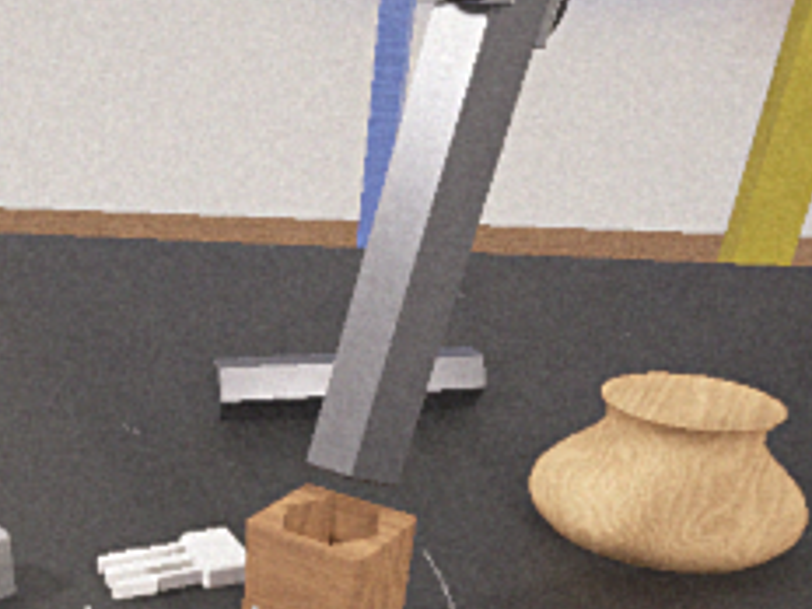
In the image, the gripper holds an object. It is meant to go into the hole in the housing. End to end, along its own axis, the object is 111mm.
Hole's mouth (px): [331, 520]
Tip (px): [351, 473]
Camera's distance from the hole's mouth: 22.7 cm
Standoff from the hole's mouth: 5.7 mm
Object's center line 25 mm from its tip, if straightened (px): [361, 372]
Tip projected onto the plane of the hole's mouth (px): [349, 495]
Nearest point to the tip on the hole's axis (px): [333, 498]

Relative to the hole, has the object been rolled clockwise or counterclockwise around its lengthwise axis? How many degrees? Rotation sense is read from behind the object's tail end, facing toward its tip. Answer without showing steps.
Clockwise, 4 degrees

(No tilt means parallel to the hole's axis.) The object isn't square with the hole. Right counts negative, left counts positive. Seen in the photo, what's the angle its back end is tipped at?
-11°

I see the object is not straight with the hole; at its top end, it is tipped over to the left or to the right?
It is tipped to the right.

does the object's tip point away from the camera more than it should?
no

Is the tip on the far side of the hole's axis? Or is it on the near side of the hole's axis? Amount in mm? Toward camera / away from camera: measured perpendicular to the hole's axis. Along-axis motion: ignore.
Far side, 14.5 mm
